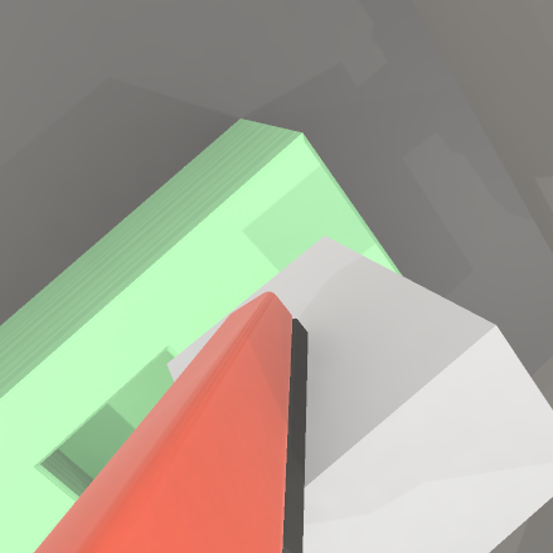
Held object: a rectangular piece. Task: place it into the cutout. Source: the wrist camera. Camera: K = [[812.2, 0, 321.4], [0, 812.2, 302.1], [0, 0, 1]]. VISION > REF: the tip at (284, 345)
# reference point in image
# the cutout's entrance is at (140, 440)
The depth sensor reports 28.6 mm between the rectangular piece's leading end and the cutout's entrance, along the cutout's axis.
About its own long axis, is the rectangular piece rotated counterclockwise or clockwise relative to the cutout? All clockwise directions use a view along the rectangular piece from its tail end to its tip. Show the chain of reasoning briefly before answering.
Across its tip, its midline runs from (207, 409) to (359, 283)
Matched to the cutout, that would run from (208, 411) to (358, 281)
So it's rolled about 2° clockwise
Answer: Clockwise

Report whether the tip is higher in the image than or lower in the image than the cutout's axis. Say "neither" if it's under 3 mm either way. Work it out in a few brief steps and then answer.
Tip at (284, 345), cutout at (140, 440)
Gap along the axis ≈ 28.6 mm
Pushed straight in, it lands at (212, 286)
Its miss has a component of 141.8 px up in the image
Scale that way ≈ 6.01 px/mm
Offset = 141.8 / 6.01 = 23.6 mm
Answer: Higher

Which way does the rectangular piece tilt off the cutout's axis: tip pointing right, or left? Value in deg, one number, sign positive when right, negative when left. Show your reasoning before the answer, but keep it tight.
Tip at (284, 345)
30 mm back along its center line: (371, 441)
If it were straight, that would be at (411, 450)
The difference has a component of 39.5 px left
At about 9.87 px/mm, that's 39.5 / 9.87 = 4.0 mm
Its tail end leans asin(4.0 / 30) = 8° that way, so its tip points right
Answer: 8

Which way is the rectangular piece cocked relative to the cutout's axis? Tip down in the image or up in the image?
Down
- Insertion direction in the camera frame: [-0.43, -0.27, 0.86]
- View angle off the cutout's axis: 29°
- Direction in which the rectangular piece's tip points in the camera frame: [-0.30, -0.24, 0.92]
